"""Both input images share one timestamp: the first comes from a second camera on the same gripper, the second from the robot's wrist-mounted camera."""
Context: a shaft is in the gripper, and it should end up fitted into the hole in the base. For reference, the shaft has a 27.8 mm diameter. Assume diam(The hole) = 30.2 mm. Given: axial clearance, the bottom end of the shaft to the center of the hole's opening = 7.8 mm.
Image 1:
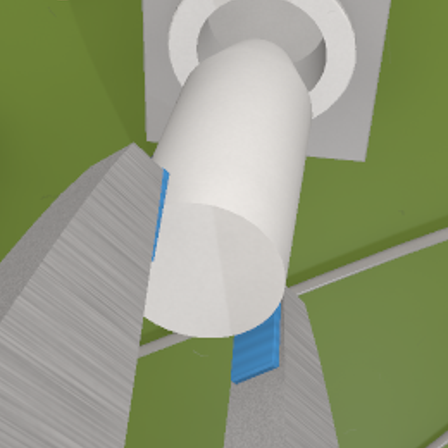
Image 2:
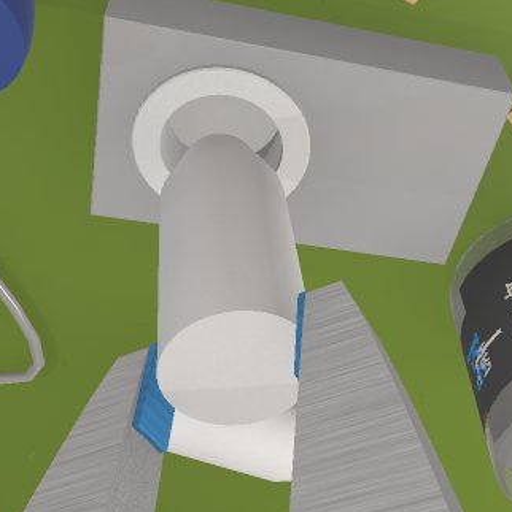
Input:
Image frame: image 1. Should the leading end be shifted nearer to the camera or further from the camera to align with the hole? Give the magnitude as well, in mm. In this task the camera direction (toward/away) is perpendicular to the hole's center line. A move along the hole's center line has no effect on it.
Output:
0 mm
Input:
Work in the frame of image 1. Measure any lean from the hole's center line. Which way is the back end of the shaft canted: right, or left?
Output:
It's canted left.
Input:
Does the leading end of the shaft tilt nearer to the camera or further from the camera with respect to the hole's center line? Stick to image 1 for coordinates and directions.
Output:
further
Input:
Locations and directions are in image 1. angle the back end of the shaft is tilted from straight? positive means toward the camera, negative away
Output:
+4°
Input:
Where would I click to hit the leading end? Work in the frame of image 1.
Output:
(256, 73)
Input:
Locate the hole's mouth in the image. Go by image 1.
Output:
(261, 54)
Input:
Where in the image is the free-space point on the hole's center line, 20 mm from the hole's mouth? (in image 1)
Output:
(253, 102)
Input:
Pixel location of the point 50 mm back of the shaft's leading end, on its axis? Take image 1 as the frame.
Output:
(218, 203)
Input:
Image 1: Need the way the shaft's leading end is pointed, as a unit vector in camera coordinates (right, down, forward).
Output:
[0.08, -0.53, 0.85]
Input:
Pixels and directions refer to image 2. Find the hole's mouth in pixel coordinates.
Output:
(221, 149)
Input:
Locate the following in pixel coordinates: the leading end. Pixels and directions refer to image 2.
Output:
(219, 165)
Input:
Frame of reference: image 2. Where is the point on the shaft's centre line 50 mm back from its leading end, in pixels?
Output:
(232, 300)
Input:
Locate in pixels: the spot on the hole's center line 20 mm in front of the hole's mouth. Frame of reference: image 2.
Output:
(218, 196)
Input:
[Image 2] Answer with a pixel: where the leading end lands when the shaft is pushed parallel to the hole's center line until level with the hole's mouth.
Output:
(220, 147)
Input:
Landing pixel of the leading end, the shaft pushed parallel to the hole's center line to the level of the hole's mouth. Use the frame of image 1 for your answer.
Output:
(259, 55)
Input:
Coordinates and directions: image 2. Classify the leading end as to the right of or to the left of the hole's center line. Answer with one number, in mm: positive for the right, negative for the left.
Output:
0
